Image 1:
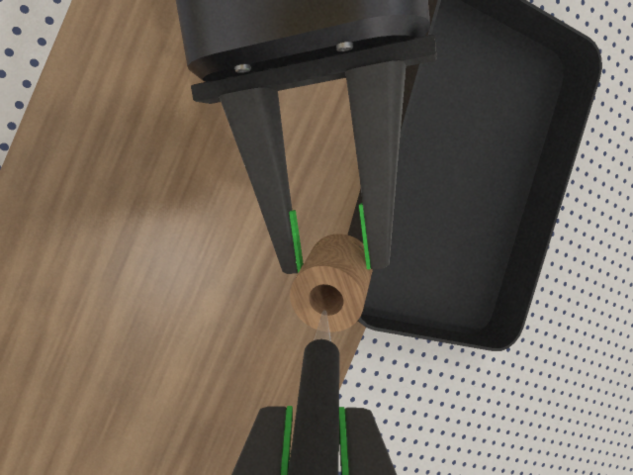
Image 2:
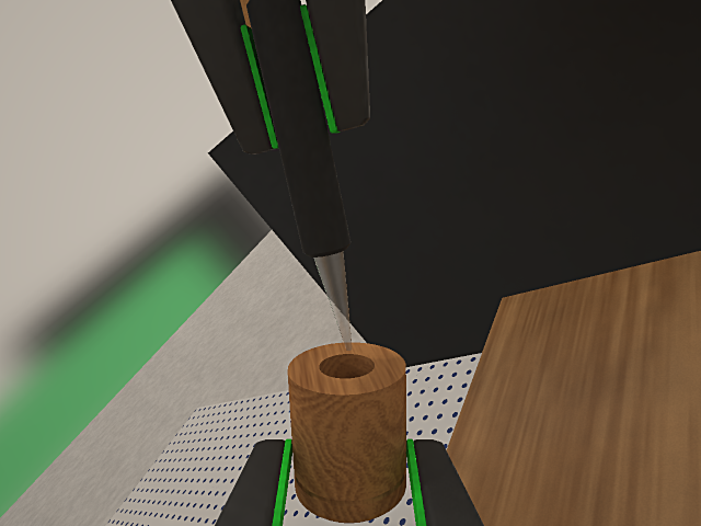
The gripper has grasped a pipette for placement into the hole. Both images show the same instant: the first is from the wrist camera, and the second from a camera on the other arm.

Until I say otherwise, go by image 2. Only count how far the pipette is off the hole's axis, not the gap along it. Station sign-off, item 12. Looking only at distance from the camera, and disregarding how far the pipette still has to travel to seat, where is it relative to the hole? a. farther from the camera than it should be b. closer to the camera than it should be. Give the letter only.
a
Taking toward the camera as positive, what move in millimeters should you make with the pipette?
3.2 mm
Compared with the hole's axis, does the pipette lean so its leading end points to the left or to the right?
right
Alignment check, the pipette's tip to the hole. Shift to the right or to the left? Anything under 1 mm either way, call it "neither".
neither
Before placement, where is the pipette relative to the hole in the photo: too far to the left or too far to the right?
It's too far to the right.
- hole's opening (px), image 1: x=326, y=300
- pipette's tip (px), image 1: x=324, y=311
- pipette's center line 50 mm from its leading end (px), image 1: x=316, y=423
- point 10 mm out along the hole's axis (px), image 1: x=319, y=315
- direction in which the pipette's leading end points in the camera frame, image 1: [0.06, -0.36, 0.93]
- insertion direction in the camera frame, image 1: [0.22, -0.37, 0.90]
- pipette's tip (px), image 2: x=349, y=349
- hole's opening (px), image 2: x=346, y=365
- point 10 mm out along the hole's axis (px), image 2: x=345, y=322
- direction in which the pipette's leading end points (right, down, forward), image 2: [0.20, 0.96, 0.22]
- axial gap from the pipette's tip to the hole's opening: 0.0023 m
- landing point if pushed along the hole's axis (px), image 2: x=349, y=359
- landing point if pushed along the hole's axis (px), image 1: x=326, y=308
